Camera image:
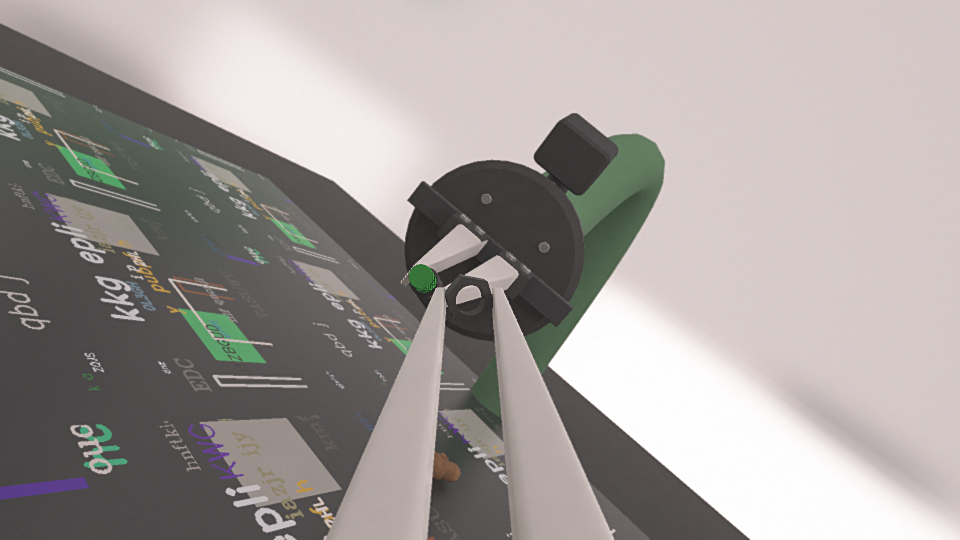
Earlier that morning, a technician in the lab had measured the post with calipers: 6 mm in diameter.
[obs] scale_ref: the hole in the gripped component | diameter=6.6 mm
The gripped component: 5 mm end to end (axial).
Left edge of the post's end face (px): (408,276)
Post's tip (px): (420,276)
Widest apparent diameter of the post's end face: 25 px
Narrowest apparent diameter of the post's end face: 24 px
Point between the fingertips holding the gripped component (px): (469,298)

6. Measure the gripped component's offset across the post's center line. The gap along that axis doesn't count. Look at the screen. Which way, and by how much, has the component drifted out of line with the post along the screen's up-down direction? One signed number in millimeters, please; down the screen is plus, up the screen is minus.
+5 mm
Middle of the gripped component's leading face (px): (466,297)
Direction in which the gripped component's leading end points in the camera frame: [-0.19, -0.10, 0.98]

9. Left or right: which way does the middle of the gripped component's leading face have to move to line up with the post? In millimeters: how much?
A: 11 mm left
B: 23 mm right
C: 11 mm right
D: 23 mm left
A

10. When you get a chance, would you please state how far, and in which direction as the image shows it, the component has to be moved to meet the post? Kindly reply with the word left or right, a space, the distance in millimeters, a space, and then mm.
left 11 mm

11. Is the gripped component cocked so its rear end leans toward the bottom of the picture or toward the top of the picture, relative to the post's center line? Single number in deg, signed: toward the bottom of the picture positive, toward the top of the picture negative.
13

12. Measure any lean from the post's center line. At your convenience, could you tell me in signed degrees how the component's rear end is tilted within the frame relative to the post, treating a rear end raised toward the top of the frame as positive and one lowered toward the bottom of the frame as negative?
-13°
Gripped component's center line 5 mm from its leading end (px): (470,300)

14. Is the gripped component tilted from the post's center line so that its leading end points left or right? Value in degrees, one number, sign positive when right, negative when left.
-10

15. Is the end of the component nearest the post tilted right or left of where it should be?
left
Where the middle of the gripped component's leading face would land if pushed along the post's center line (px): (467,298)

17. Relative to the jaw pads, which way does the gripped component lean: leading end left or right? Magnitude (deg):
Left, 10°
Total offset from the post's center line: 12 mm
